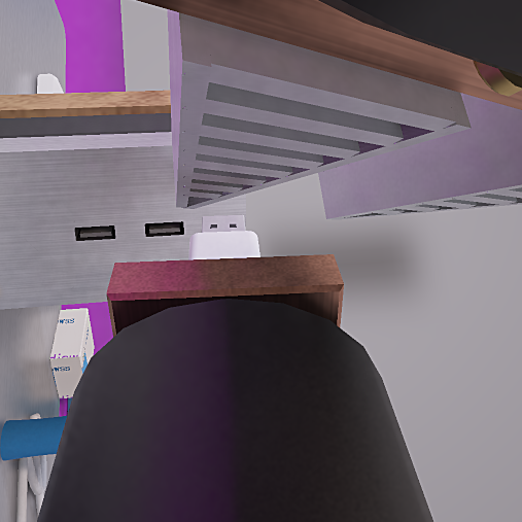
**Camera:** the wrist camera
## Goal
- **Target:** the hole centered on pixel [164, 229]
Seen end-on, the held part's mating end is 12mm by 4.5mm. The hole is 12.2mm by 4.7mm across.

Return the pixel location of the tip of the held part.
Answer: (223, 221)
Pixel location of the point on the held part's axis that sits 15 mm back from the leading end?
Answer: (224, 252)
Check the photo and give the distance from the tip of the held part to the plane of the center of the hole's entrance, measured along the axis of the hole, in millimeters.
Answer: 15.6 mm
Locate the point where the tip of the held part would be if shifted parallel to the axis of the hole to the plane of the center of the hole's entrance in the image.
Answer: (217, 199)
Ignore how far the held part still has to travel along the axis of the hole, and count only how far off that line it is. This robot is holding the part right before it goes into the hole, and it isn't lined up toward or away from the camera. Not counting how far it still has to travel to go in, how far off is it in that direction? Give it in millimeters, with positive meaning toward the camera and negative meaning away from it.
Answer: +8.2 mm
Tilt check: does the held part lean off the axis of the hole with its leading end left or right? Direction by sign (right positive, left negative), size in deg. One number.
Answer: 5
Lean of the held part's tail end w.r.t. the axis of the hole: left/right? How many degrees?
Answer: left, 5°
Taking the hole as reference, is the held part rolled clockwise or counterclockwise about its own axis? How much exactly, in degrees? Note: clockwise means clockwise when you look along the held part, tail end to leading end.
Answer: counterclockwise, 2°
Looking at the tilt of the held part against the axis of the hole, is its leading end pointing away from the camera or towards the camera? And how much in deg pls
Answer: towards, 5°
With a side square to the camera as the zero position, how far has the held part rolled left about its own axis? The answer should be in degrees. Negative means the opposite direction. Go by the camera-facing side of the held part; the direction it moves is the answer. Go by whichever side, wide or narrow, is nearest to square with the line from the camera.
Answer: 0
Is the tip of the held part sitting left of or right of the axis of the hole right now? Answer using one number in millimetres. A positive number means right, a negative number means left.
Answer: 17.7
